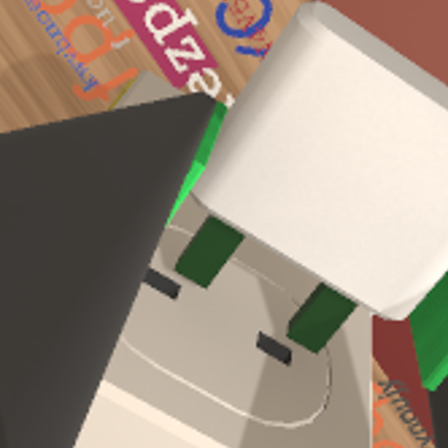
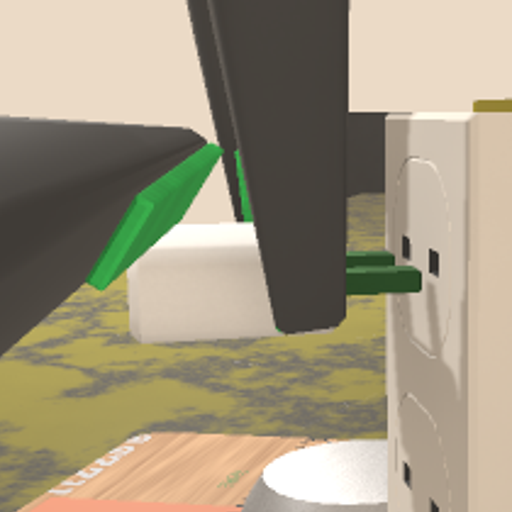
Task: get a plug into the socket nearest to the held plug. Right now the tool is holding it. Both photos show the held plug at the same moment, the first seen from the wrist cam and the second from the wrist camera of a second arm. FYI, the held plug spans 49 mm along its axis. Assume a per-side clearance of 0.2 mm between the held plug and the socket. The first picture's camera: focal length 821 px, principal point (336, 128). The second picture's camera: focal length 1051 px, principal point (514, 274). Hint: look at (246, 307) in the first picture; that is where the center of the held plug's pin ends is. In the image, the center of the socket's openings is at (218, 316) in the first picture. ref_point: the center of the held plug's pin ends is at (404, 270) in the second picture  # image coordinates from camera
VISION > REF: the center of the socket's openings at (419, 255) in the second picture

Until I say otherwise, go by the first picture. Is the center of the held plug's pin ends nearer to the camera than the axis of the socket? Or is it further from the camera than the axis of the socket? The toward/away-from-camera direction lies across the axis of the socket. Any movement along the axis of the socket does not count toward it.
further
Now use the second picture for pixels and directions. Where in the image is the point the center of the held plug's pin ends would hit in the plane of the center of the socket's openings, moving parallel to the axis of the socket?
(414, 269)
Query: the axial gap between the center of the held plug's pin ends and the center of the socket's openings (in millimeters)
1.9 mm
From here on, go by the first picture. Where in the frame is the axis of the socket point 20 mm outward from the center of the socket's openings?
(284, 229)
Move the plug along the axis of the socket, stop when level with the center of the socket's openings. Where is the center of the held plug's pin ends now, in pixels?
(240, 315)
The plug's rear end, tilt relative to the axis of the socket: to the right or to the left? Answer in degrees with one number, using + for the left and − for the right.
0
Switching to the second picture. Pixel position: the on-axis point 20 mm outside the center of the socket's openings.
(312, 258)
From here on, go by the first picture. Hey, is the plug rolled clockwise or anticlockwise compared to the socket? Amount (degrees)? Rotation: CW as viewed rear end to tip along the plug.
0°
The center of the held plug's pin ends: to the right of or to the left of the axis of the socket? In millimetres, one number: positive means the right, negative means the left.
2.9
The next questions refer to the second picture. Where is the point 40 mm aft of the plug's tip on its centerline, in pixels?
(185, 278)
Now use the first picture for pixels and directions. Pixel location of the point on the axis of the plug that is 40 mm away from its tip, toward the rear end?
(386, 127)
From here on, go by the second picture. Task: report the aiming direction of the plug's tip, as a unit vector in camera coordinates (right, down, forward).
[0.95, -0.04, 0.32]
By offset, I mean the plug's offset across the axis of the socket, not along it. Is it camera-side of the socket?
No.
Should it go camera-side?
Yes.
